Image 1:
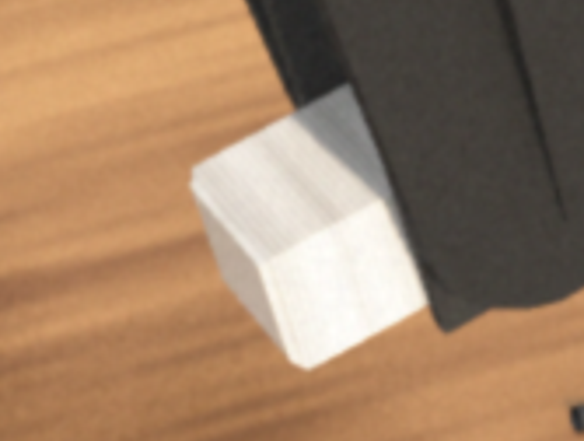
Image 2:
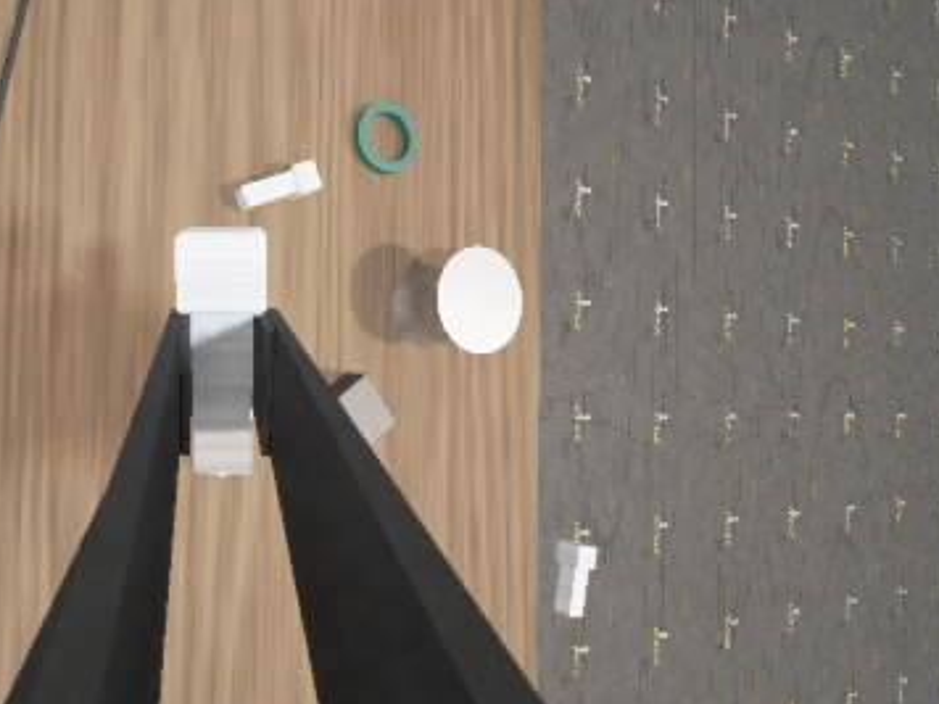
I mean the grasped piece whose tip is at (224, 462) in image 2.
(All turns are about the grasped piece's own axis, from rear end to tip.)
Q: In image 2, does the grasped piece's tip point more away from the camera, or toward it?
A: Away
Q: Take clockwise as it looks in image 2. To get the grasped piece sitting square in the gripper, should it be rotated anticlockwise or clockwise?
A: Anticlockwise
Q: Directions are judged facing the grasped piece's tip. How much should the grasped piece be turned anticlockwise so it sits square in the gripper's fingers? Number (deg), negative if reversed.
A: -4
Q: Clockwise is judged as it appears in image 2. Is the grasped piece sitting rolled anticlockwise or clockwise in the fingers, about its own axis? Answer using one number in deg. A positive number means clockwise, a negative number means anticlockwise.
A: 4
